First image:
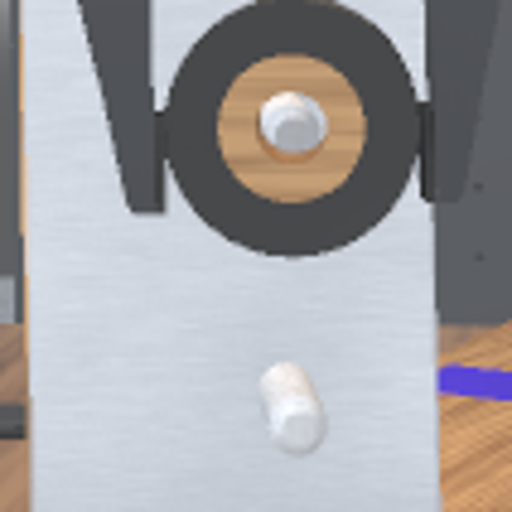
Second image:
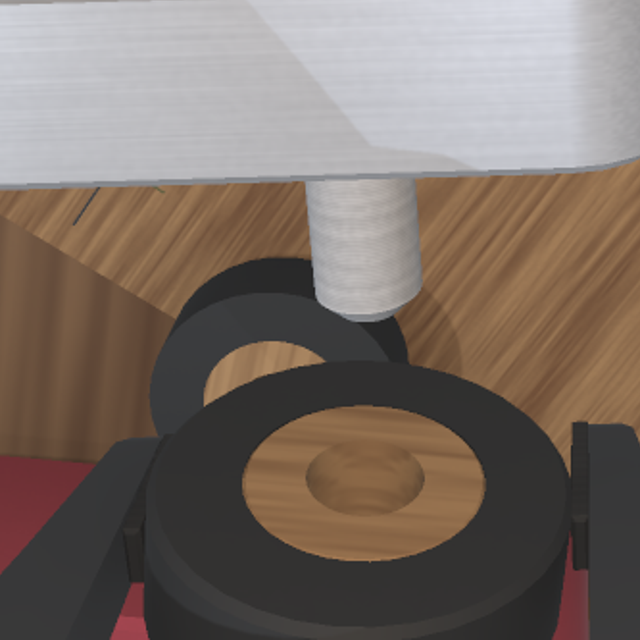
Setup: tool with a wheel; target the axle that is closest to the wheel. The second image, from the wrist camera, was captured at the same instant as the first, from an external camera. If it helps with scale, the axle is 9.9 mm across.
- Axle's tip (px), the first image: x=292, y=135
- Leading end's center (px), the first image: x=294, y=118
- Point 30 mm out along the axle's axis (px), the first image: x=311, y=161
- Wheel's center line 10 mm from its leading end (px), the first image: x=291, y=127
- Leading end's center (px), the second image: x=365, y=476
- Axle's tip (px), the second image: x=370, y=305
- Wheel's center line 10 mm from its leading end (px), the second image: x=358, y=565
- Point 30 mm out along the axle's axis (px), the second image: x=392, y=574
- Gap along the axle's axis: 15 mm
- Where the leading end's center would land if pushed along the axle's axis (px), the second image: x=353, y=333
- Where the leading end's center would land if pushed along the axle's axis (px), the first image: x=286, y=107
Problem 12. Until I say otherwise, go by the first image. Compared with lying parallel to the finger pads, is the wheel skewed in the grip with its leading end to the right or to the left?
Right
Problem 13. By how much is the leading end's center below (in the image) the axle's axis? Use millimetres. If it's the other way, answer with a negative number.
-5
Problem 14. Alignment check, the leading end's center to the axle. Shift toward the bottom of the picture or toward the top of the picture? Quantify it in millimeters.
5 mm down
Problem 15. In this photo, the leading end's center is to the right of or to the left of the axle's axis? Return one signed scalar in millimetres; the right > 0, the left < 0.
-1
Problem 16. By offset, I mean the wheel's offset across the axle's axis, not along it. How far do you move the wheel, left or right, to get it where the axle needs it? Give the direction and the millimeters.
1 mm right
